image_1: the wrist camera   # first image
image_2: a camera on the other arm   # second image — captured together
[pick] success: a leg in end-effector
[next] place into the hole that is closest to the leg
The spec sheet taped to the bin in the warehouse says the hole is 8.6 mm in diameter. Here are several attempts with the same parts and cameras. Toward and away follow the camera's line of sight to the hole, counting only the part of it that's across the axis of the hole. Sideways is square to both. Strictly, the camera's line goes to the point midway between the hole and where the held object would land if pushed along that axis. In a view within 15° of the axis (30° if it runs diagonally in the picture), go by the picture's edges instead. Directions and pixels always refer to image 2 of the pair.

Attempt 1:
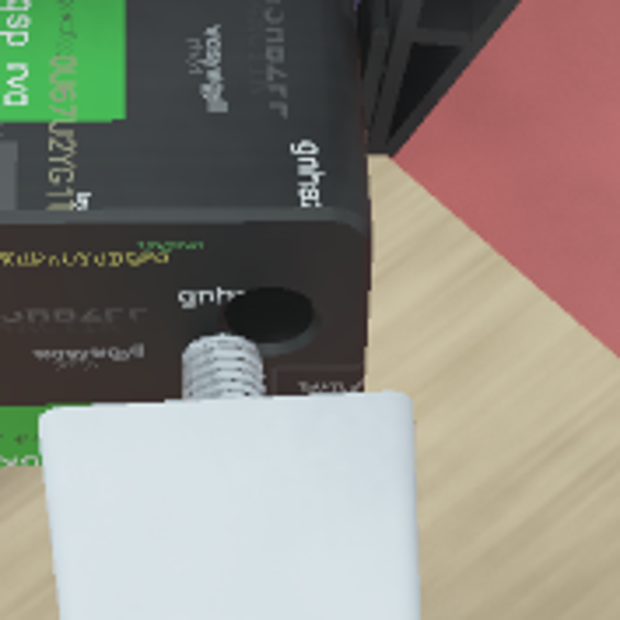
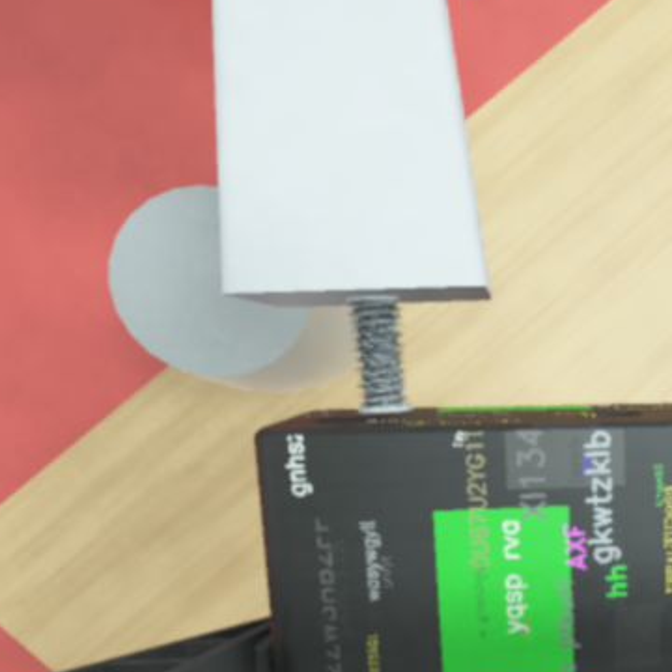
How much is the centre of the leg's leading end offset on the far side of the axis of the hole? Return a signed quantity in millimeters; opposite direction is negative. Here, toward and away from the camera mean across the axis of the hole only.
3.6
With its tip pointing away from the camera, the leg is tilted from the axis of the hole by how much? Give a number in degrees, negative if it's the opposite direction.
-2
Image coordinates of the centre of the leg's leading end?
(385, 411)
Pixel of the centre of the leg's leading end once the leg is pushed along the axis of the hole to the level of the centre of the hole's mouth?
(385, 416)
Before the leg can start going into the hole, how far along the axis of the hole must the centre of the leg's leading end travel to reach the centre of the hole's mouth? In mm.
0.8 mm

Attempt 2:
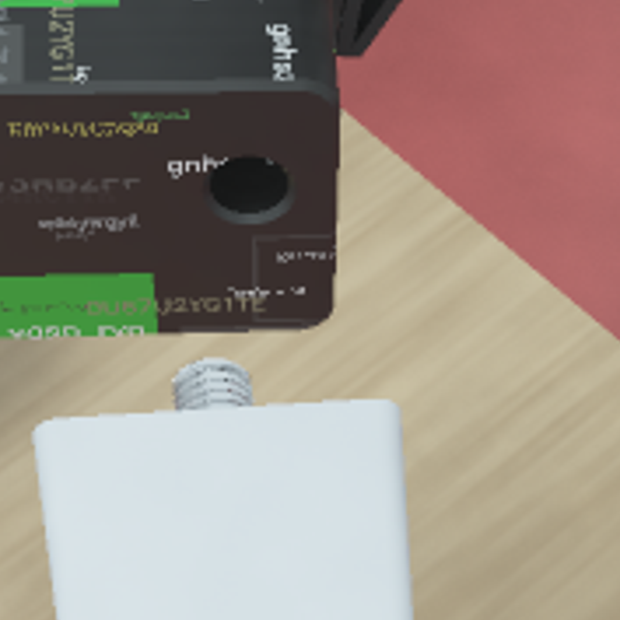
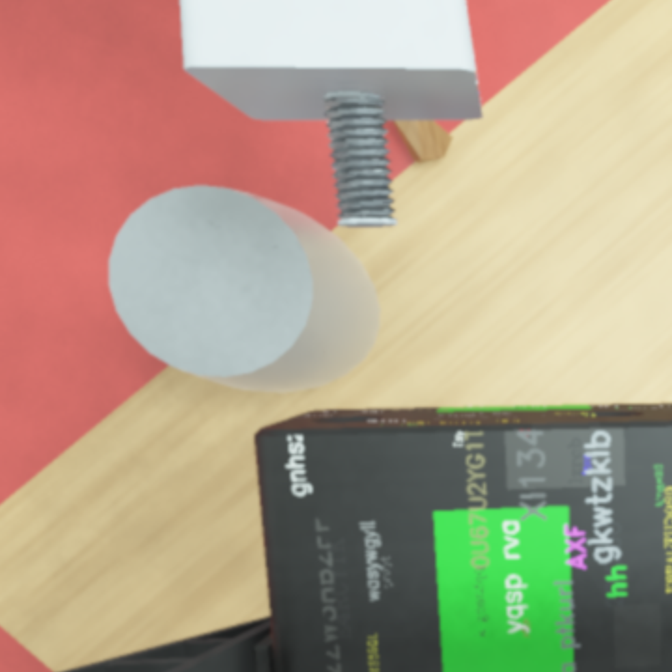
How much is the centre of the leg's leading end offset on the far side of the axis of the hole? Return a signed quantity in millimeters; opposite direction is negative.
-2.3
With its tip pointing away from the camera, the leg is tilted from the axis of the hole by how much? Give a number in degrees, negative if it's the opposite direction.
1
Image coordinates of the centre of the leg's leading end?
(368, 225)
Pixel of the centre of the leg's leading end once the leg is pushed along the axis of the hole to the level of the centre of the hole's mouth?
(381, 419)
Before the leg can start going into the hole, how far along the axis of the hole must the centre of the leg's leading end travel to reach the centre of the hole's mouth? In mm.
26.5 mm
